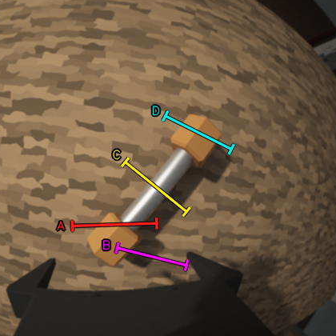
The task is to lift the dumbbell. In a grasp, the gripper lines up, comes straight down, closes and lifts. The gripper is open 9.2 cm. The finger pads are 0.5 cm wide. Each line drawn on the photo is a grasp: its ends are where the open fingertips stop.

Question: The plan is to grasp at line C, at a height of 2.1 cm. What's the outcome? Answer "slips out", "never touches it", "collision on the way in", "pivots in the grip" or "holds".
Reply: holds
